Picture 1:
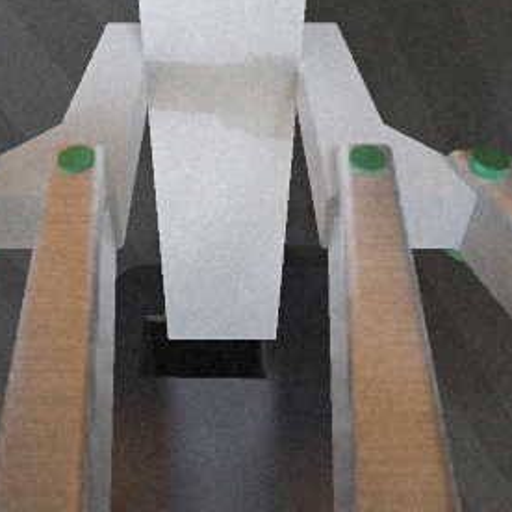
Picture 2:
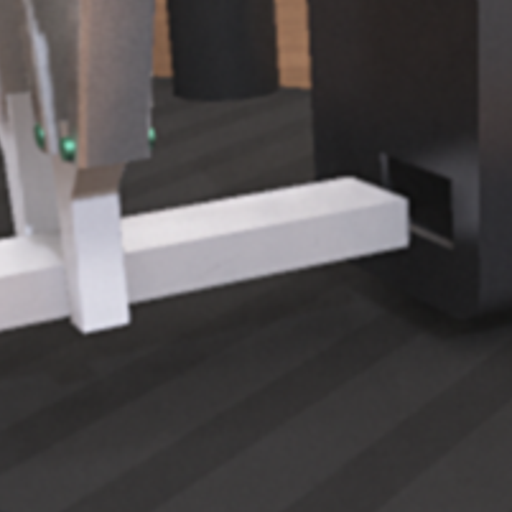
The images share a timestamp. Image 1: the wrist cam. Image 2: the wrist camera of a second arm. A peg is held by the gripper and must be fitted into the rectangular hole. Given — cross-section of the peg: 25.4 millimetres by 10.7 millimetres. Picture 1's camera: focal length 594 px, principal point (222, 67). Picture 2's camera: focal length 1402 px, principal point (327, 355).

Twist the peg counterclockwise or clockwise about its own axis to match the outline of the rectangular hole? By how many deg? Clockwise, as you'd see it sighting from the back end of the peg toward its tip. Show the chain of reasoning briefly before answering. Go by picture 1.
Across its tip, its midline runs from (175, 322) to (269, 322)
Matched to the rectangular hole, that would run from (175, 321) to (269, 322)
So it's rolled about 1° counterclockwise
Answer: 1° clockwise
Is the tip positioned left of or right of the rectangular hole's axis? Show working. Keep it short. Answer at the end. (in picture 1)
Tip at (222, 322), rectangular hole at (203, 345)
Gap along the axis ≈ 6.4 mm
Pushed straight in, it lands at (222, 337)
Its miss has a component of 18.6 px right
Scale that way ≈ 4.0 px/mm
Offset = 18.6 / 4.0 = 4.6 mm
Answer: right
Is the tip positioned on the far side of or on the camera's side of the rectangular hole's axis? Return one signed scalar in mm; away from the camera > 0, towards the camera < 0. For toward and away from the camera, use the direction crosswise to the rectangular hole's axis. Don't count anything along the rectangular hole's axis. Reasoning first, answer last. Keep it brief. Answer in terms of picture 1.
Picture 1: tip at (222, 322), rectangular hole at (203, 345)
Picture 2: tip at (382, 209), rectangular hole at (416, 199)
Let g be the gap along the axis, d the offset away from picture 1's camera, and s the offset to the right in picture 1
s ≈ 4.6 mm
In picture 1 it looks 5.1 mm out along the axis: 0.52 g + 0.86 d - 0.02 s = 5.1
In picture 2 it looks 8.1 mm out along the axis: 0.87 g + 0.13 d + 0.48 s = 8.1
Solving: g = 6.5 mm, d = 2.1 mm
Answer: 2.1
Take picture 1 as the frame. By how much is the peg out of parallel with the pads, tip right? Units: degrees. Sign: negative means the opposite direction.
0
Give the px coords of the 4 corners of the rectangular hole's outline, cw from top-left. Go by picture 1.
(148, 319), (261, 320), (263, 375), (141, 373)
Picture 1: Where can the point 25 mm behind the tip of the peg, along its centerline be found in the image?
(222, 255)
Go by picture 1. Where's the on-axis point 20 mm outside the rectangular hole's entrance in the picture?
(202, 296)
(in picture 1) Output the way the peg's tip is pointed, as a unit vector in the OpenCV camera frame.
[0.00, 0.83, 0.56]
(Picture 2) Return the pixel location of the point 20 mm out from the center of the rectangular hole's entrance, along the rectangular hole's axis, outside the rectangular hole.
(339, 213)
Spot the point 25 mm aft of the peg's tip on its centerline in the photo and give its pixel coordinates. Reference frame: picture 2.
(286, 228)
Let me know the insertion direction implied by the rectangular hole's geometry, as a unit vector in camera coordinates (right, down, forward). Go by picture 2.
[0.88, -0.21, 0.42]
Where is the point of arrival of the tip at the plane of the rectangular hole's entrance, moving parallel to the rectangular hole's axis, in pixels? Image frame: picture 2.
(406, 205)
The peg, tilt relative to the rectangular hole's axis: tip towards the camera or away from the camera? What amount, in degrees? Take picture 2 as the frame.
0°
